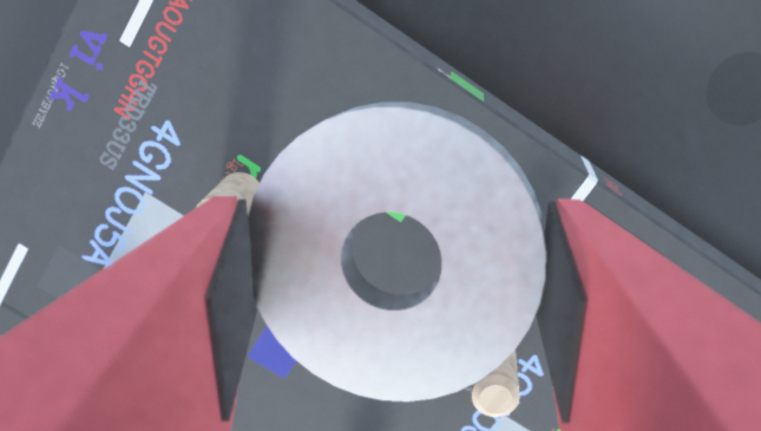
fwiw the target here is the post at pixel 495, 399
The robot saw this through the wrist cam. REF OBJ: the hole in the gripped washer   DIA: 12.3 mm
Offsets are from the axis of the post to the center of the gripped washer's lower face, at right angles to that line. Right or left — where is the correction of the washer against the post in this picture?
Right
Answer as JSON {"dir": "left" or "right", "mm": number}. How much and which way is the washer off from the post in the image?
{"dir": "left", "mm": 14.1}
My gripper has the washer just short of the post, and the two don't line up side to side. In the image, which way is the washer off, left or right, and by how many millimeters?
Left, 14.1 mm
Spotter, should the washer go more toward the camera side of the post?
No
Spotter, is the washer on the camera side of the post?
Yes
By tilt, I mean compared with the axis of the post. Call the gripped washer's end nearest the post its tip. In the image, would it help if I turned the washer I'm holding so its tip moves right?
No
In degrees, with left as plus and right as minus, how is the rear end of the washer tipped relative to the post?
+5°
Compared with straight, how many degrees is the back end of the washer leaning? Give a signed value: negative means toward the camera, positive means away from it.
-4°
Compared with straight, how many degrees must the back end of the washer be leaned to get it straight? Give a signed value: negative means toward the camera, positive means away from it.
+4°
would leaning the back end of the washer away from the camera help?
yes
